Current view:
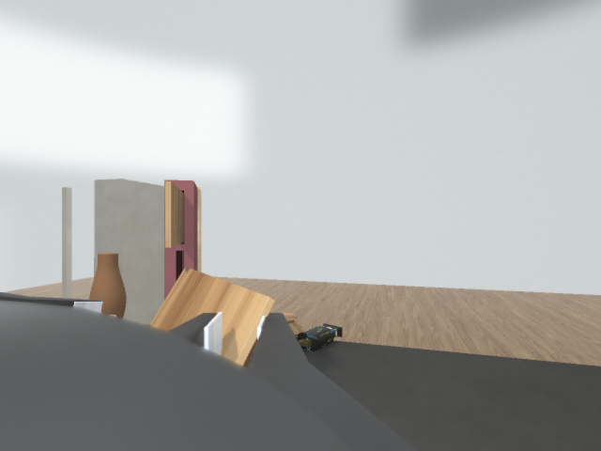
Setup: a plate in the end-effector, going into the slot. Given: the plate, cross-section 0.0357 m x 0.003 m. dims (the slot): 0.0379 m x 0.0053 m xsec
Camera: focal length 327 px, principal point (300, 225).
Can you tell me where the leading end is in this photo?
(170, 295)

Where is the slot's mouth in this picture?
(180, 277)

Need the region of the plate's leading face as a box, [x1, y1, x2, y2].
[149, 266, 189, 326]

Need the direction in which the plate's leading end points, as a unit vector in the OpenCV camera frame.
[-0.57, 0.00, 0.82]

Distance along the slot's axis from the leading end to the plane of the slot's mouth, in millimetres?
Can't tell exactly from nearly end-on: roughly 33 to 59 mm. A side view would settle it.

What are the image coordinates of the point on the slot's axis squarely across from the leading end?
(170, 290)

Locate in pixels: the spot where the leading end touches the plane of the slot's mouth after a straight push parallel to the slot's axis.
(179, 281)

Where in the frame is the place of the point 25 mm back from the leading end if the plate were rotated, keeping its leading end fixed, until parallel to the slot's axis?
(163, 306)

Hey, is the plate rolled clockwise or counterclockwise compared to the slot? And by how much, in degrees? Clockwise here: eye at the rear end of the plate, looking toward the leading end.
32° clockwise

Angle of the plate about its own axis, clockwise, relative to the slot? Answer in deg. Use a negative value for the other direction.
32

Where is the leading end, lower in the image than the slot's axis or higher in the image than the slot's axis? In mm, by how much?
2.9 mm lower

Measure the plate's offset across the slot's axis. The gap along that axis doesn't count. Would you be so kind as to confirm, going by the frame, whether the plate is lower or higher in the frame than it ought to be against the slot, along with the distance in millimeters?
Lower, 2.9 mm

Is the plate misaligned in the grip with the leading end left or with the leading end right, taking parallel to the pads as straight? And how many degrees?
35° left

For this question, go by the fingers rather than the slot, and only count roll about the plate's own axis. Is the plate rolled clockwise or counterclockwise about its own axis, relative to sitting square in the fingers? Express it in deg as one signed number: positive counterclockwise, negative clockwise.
-32
